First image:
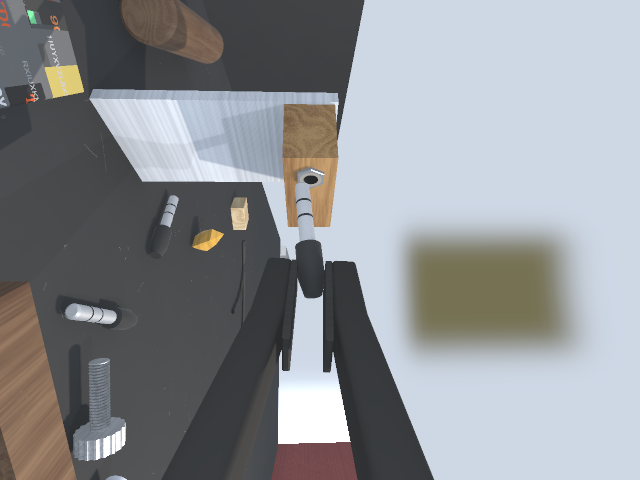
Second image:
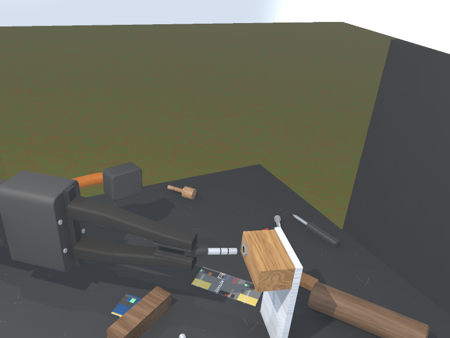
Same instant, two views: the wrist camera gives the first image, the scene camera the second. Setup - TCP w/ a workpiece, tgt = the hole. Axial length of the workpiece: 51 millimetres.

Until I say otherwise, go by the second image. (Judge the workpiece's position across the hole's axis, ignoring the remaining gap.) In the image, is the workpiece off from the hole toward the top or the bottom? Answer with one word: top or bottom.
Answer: bottom

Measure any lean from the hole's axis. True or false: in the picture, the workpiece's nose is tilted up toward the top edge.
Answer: False

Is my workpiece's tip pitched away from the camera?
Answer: Yes.

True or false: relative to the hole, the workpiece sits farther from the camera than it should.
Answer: True

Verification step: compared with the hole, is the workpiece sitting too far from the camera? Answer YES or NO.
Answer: YES
